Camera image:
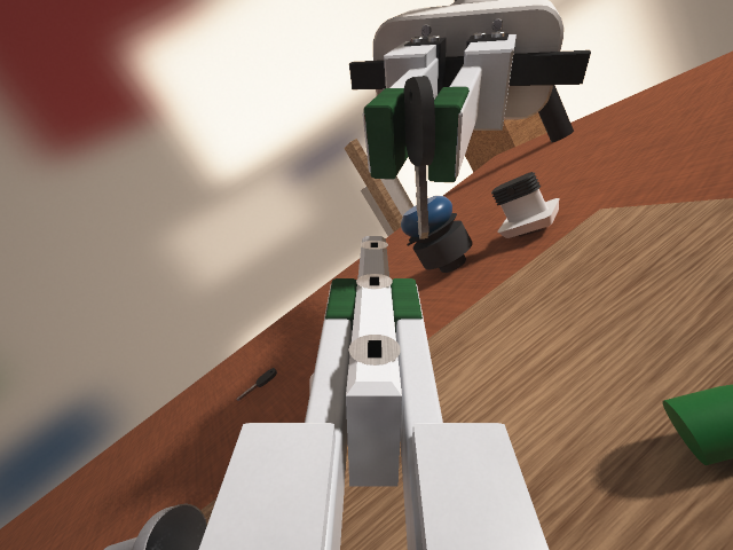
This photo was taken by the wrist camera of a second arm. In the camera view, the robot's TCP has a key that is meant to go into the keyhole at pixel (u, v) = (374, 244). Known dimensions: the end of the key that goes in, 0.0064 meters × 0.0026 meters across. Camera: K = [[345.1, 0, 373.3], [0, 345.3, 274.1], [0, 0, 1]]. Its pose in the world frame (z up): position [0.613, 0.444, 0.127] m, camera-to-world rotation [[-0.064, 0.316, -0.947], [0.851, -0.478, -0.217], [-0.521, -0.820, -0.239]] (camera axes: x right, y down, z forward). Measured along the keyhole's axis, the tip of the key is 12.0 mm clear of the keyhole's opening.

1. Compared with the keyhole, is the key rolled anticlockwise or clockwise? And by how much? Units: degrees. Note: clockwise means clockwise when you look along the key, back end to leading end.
Unclear from this view: probably between 7° clockwise and 23° anticlockwise. A closer look or another angle would help.
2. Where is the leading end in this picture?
(423, 237)
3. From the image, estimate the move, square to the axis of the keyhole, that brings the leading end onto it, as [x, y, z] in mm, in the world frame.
[-26.3, -15.1, 12.2]
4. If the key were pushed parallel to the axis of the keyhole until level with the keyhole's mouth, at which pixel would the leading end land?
(421, 268)
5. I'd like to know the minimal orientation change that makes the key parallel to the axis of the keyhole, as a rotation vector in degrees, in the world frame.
[-6, -2, 2]
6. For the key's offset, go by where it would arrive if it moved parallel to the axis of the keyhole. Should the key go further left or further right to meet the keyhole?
left
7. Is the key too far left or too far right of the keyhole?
right
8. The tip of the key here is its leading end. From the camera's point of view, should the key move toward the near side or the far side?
Toward the far side.
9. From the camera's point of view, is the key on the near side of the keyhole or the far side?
The near side.
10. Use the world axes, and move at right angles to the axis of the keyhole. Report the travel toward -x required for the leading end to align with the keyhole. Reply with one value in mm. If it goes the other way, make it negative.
26.3
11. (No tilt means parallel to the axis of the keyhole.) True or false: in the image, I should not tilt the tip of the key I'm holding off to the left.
False
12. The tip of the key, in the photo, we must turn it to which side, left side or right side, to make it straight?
left
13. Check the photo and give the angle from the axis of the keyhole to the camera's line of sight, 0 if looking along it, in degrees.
71°
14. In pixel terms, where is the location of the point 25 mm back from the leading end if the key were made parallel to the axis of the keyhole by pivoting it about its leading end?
(427, 164)
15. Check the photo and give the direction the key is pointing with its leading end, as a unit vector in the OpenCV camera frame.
[0.11, 0.90, 0.43]
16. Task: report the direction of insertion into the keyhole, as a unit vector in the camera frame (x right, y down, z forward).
[0.00, 0.92, 0.40]
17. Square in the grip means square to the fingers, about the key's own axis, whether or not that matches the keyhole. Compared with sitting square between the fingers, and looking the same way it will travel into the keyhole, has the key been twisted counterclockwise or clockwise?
counterclockwise
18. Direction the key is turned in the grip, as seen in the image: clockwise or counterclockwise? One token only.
counterclockwise
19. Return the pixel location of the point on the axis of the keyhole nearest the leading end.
(374, 218)
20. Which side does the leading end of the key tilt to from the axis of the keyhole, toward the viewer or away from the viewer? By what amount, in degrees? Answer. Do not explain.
Away, 2°
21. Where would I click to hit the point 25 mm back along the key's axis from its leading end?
(419, 165)
